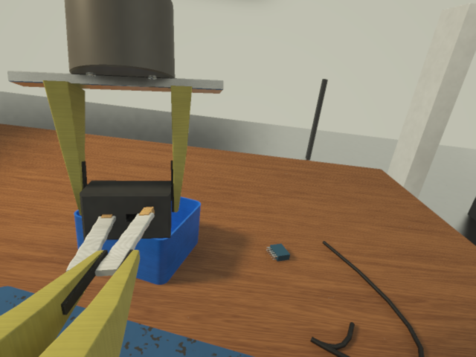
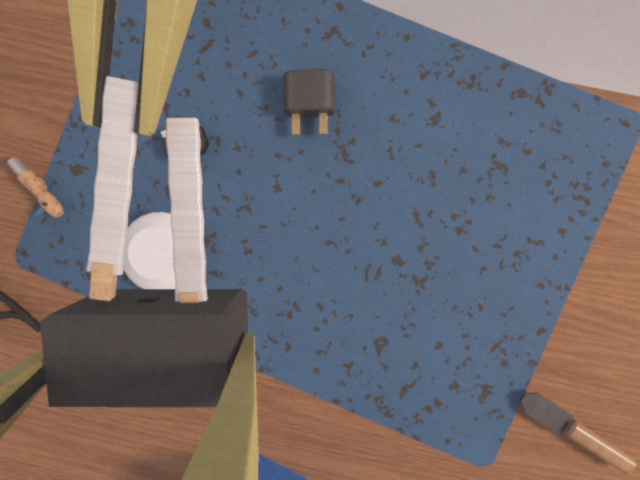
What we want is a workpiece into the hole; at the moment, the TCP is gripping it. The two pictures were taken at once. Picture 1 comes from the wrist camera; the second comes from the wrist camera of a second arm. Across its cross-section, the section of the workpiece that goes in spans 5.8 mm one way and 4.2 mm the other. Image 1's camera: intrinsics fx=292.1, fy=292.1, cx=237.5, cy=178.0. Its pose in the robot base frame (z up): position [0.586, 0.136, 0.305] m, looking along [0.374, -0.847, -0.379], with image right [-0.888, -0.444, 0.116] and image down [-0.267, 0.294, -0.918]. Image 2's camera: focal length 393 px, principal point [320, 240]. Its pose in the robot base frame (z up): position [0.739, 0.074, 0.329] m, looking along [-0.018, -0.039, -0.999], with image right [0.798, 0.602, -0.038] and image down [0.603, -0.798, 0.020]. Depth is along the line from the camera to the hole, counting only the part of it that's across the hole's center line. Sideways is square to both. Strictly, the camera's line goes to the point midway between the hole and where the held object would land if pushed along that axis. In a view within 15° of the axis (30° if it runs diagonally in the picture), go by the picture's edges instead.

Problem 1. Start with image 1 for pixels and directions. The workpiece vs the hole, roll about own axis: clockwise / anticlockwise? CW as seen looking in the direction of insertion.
anticlockwise
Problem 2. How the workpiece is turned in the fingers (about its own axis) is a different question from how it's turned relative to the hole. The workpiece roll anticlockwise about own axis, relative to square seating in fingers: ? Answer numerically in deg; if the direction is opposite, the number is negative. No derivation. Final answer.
4
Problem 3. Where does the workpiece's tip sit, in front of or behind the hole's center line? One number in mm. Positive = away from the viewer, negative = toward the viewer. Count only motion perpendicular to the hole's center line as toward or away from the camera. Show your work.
Image 1: leading end at [149, 210], hole at [131, 218]
Image 2: leading end at [102, 297], hole at [147, 300]
Let g be the gap along the axis, d the offset away from image 1's camera, and s the offset to the right in image 1
s ≈ 8.6 mm
In image 1 it looks -7.3 mm out along the axis: 0.43 g + 0.9 d - 0.05 s = -7.3
In image 2 it looks 2.2 mm out along the axis: 0.97 g + 0.2 d + 0.17 s = 2.2
Solving: g = 2.6 mm, d = -8.9 mm
So: -8.9
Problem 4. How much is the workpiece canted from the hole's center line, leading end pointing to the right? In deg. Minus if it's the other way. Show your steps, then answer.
Leading end at [149, 210]
50 mm back along its center line: [119, 254]
If it were straight, that would be at [139, 253]
The difference has a component of 19.0 px to the left
At about 2.36 px/mm, that's 19.0 / 2.36 = 8.1 mm
Its rear end leans asin(8.1 / 50) = 9° that way, so its leading end points to the right
So: 9
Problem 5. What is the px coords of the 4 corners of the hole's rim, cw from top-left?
[125, 214], [137, 214], [137, 221], [126, 221]
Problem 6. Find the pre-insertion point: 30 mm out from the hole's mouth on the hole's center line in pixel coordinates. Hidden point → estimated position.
[123, 241]
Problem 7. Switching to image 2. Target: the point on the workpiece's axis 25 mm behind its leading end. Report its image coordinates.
[110, 215]
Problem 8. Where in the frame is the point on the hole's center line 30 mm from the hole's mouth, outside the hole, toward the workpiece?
[141, 205]
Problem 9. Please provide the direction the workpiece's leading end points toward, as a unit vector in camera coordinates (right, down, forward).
[-0.17, 0.98, 0.13]
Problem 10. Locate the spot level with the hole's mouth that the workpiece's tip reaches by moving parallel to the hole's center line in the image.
[103, 306]
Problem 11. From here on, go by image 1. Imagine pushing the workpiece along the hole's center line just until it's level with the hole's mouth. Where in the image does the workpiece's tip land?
[149, 208]
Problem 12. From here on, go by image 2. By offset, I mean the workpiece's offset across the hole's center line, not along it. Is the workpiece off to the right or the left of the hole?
It's off to the left.
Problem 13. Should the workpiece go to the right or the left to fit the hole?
It should go to the right.
